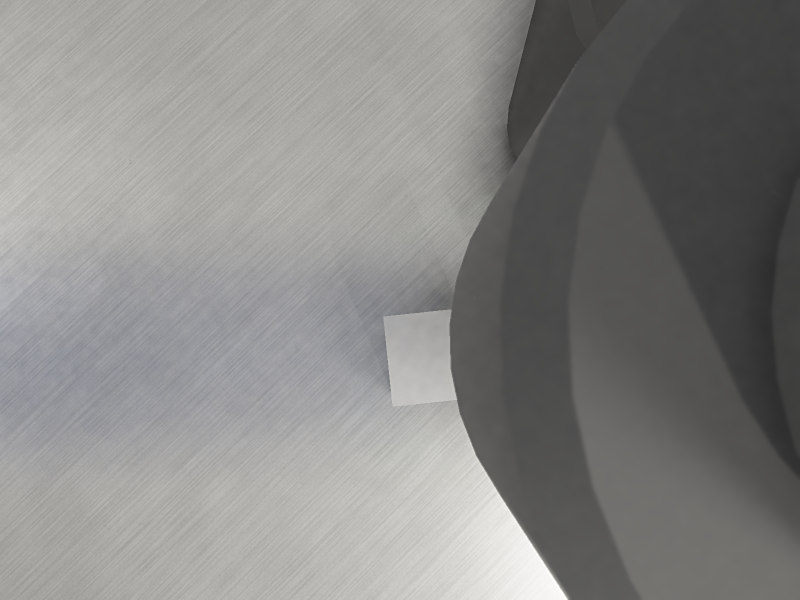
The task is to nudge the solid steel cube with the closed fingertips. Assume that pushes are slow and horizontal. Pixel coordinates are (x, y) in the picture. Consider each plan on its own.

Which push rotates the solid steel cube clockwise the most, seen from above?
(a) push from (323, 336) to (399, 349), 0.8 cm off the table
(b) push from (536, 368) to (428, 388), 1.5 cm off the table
(b)

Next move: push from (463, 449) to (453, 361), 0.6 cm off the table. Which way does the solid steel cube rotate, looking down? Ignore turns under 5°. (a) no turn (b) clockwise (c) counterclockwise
c

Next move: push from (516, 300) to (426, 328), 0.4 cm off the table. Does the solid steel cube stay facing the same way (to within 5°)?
No.

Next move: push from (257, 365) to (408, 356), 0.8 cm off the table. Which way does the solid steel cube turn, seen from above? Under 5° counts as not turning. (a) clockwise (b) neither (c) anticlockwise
b

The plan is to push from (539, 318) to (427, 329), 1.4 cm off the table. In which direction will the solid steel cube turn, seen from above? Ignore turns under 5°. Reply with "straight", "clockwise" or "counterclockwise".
counterclockwise
